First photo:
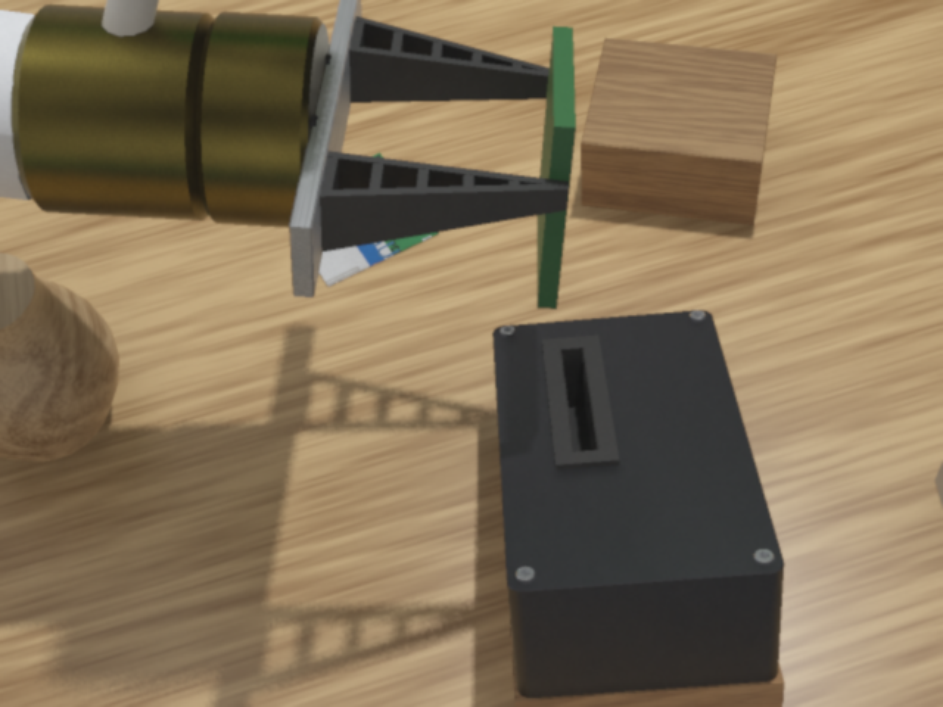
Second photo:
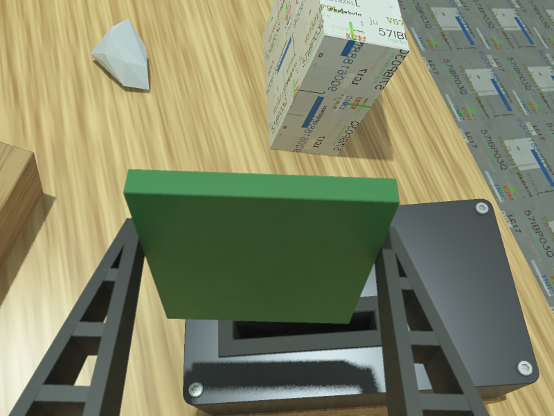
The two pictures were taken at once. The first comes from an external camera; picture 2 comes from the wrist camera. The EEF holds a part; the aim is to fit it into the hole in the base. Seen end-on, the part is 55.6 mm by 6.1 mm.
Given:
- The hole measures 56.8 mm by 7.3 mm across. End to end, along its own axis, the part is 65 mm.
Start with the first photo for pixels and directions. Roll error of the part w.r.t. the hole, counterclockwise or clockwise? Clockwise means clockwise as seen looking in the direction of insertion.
Clockwise
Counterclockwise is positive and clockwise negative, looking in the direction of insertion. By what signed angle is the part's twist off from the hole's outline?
-3°
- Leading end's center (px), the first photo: [546, 253]
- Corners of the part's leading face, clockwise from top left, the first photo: [537, 201], [555, 202], [556, 309], [536, 308]
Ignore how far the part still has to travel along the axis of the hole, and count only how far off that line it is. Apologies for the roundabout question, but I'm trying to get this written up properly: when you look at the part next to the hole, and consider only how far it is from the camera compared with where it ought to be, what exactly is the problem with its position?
It's too far from the camera
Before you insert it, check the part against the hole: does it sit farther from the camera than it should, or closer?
Farther
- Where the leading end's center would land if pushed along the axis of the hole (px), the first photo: [554, 374]
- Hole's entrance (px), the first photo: [578, 396]
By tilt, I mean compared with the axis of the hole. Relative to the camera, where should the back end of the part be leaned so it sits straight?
Away from the camera
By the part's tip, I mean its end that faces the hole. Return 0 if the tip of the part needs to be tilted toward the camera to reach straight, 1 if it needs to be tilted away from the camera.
0
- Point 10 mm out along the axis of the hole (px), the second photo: [303, 318]
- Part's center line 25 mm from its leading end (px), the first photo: [552, 188]
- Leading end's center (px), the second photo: [258, 312]
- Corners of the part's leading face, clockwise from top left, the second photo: [169, 300], [347, 305], [348, 323], [167, 318]
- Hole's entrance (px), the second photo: [303, 325]
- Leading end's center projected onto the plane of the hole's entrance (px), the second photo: [271, 345]
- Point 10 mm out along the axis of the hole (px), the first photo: [577, 371]
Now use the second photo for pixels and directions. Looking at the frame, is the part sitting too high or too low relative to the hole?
Too low
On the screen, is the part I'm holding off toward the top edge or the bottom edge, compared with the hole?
bottom
